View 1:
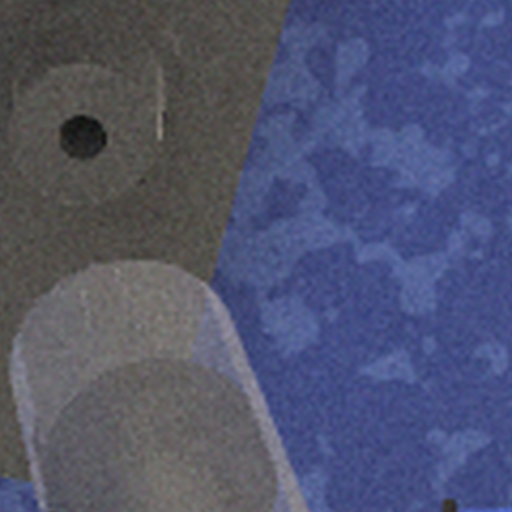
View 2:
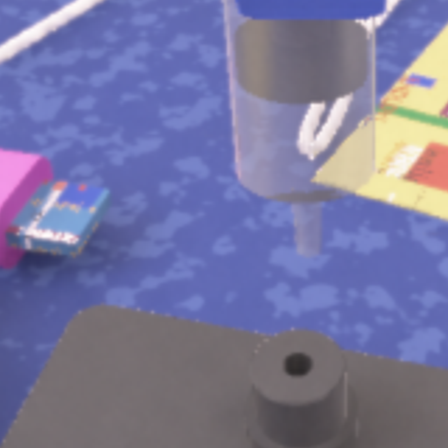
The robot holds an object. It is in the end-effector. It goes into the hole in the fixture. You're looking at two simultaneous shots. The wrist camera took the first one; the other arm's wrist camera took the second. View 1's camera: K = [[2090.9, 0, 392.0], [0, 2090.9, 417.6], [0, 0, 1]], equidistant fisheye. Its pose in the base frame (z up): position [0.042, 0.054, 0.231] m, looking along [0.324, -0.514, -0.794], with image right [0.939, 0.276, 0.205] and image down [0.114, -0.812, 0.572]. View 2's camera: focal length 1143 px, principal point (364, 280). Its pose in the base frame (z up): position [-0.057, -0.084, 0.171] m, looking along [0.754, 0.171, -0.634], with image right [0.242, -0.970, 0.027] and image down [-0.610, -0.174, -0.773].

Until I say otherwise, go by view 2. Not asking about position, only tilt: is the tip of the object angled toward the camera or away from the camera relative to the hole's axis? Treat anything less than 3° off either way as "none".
toward

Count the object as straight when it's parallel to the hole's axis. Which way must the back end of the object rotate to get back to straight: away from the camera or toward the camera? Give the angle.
Toward the camera, 12°

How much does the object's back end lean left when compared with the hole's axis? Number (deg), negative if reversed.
-1

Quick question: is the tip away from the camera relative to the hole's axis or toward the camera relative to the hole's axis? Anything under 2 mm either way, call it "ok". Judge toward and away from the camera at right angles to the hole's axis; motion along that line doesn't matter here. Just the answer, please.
away

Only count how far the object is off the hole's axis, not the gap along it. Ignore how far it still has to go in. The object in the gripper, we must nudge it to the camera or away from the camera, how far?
To the camera, 2.8 mm.

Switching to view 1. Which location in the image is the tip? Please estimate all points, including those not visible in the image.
(99, 278)

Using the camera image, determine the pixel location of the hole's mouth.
(82, 138)

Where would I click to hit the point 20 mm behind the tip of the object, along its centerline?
(133, 390)

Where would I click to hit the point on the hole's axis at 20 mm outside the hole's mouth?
(68, 227)

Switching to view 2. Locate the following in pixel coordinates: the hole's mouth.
(297, 364)

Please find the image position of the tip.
(309, 250)

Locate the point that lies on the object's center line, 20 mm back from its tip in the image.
(304, 137)

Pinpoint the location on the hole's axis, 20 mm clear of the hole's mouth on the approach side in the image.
(291, 286)

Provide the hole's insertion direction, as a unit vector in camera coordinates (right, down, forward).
[0.01, 0.67, 0.74]

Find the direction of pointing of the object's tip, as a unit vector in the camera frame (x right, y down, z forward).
[0.00, 0.81, 0.58]

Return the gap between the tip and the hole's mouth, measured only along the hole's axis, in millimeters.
24.9 mm

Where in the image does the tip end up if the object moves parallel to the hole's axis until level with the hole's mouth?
(315, 350)

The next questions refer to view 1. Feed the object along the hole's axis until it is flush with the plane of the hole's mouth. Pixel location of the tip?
(112, 162)

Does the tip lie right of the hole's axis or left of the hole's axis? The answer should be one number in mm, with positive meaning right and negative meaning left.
3.5

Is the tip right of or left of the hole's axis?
right
